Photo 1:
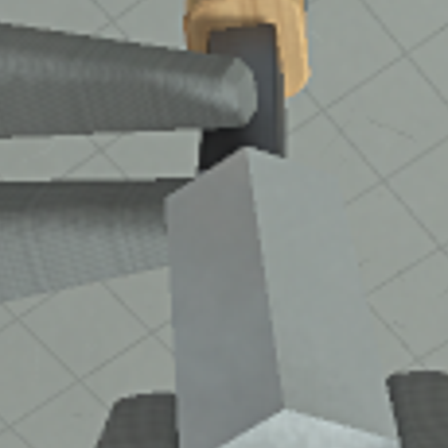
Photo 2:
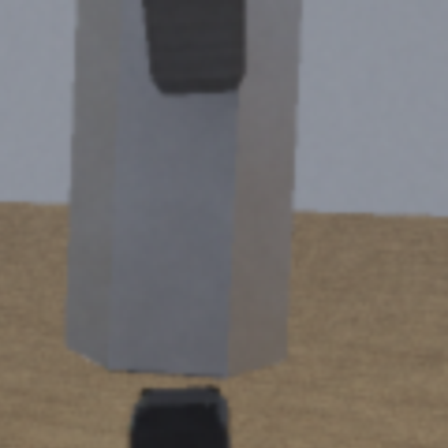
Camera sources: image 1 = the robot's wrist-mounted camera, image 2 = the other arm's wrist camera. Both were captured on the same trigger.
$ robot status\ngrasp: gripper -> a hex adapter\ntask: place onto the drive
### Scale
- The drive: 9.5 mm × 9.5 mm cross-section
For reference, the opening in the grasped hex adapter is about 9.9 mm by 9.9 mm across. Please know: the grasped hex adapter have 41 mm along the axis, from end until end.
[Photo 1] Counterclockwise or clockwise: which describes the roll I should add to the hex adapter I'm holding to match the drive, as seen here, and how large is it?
Counterclockwise, 2.0°.

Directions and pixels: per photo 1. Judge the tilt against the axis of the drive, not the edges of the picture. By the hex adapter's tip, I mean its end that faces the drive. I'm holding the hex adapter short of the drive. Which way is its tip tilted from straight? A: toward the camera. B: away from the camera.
A

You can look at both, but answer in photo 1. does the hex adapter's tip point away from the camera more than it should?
no

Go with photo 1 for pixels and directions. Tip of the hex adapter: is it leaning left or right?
Left.

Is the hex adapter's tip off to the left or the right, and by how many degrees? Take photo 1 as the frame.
The left, 5.0°

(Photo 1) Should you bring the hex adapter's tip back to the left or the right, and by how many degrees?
The right, 5.0°

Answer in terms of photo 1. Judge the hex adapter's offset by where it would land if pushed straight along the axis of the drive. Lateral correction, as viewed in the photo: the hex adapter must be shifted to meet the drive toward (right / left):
Left
